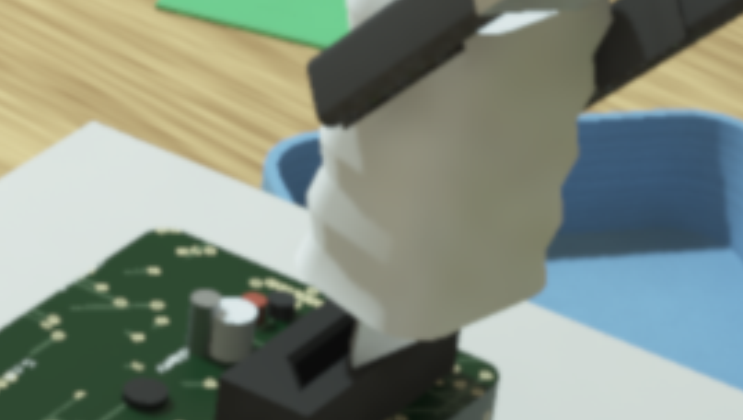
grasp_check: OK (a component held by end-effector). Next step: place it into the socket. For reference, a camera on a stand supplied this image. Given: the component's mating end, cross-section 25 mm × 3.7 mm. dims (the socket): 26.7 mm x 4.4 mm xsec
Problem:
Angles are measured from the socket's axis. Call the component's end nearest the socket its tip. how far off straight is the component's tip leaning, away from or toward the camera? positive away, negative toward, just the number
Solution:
+2°
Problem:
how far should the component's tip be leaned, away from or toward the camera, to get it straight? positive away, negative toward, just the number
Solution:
-2°
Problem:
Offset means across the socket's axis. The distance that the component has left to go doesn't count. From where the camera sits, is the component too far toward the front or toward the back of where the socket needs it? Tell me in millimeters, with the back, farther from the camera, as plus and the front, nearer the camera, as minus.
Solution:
+2 mm
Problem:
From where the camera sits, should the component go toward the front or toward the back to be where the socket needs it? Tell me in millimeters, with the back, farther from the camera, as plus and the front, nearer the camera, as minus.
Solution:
-2 mm
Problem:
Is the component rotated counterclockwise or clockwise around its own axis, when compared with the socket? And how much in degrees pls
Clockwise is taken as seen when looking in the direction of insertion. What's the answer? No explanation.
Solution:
Clockwise, 12°
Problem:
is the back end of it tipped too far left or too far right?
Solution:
right
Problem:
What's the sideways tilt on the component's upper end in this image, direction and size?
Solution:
Right, 3°
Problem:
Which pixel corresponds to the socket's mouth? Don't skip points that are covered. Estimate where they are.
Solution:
[344, 336]
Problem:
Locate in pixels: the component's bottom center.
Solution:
[407, 334]
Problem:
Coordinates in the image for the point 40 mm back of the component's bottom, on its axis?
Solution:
[462, 83]
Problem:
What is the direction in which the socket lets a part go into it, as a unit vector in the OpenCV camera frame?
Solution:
[-0.02, 0.79, 0.61]
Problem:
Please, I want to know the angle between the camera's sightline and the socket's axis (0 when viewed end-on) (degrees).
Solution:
58°
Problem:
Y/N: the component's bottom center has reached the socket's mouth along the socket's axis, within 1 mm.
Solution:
Yes
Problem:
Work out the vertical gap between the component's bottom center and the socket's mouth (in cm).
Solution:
0.0 cm
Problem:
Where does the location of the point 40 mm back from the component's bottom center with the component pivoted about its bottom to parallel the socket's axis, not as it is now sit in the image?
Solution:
[444, 76]
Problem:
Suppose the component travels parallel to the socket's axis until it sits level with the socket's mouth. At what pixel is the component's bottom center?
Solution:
[406, 337]
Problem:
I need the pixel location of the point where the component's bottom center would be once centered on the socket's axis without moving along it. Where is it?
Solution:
[344, 334]
